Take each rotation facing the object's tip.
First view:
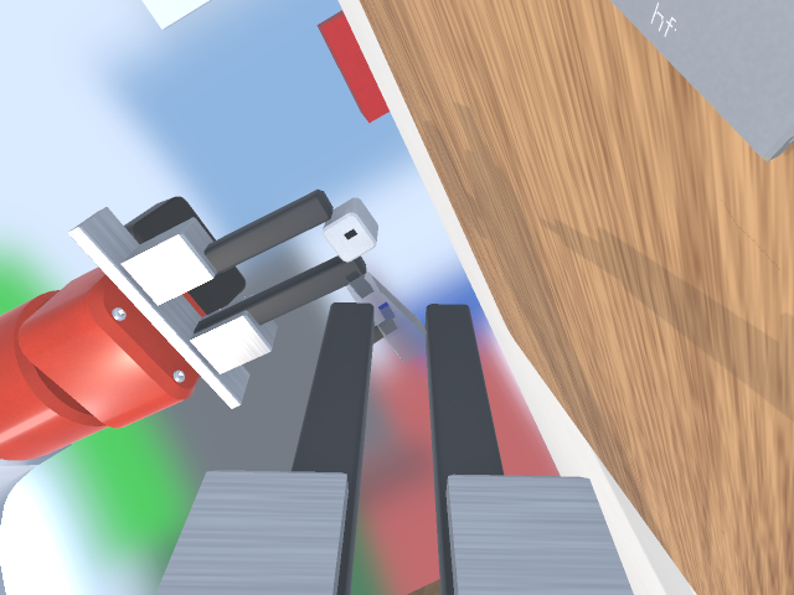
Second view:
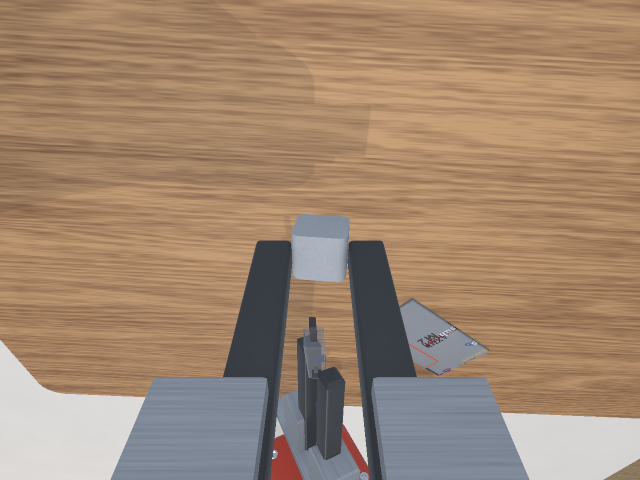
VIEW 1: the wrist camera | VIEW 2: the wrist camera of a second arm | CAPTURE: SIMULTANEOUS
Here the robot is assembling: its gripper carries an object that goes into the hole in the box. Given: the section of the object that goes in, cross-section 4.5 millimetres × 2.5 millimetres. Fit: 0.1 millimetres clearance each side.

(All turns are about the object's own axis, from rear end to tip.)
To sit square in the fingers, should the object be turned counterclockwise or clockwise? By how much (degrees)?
Counterclockwise, 27.8°

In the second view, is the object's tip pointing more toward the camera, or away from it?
Toward
